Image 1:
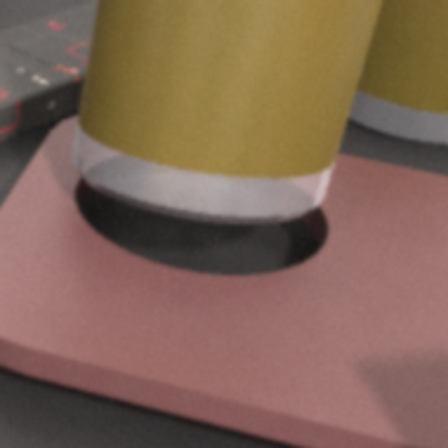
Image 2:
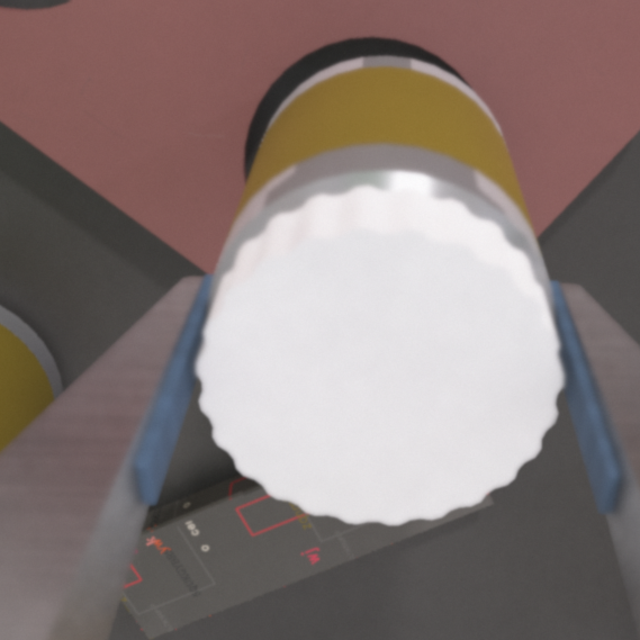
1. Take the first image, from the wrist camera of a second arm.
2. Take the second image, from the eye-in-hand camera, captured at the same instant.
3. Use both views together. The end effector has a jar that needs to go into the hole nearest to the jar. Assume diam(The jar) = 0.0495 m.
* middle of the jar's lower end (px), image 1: x=194, y=183
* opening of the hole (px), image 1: x=200, y=208
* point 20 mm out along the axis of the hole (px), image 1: x=225, y=108
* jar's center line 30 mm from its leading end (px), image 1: x=232, y=17
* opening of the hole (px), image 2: x=370, y=169
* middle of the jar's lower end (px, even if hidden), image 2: x=383, y=180
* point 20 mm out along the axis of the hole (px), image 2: x=378, y=195
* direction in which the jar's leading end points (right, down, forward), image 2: [0.02, -0.54, 0.84]
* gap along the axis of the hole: 4.9 mm
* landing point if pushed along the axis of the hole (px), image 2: x=381, y=174
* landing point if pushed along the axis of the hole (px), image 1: x=188, y=206
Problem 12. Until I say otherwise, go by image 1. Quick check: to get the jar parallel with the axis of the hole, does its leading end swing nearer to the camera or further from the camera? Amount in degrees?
further, 10°
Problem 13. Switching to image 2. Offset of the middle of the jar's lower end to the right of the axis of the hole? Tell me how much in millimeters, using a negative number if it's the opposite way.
2.2
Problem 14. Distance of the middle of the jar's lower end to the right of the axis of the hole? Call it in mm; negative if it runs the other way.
2.2
